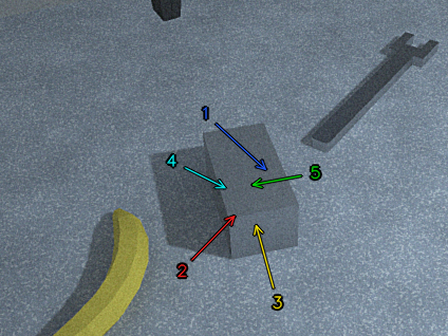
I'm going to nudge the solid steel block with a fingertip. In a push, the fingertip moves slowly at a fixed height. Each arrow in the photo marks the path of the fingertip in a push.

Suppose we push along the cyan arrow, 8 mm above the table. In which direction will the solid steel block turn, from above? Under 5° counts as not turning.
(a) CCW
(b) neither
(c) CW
c
